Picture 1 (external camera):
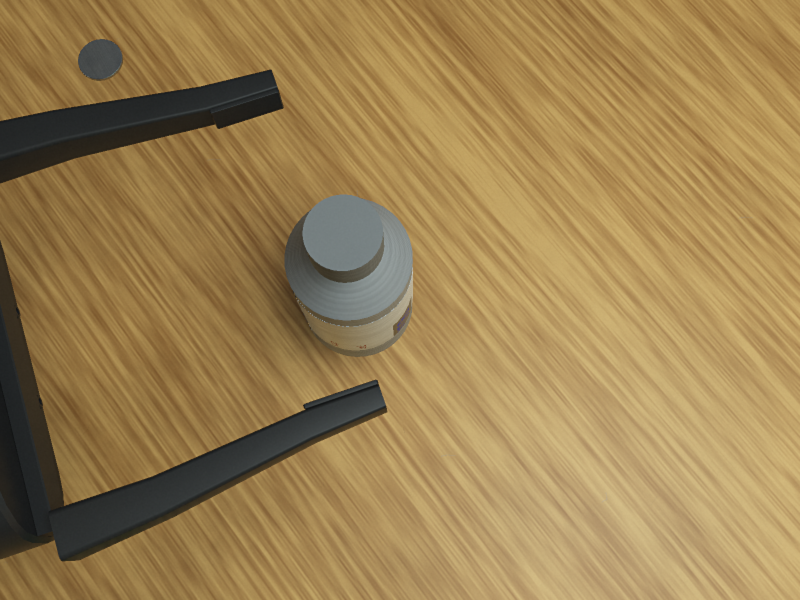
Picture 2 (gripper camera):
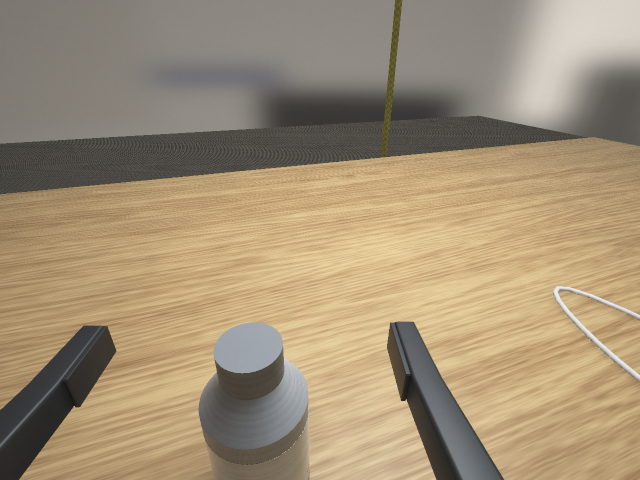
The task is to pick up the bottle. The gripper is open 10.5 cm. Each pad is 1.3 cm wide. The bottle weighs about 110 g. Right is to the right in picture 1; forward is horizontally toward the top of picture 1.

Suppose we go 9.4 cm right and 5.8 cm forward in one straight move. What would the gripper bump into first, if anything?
The bottle
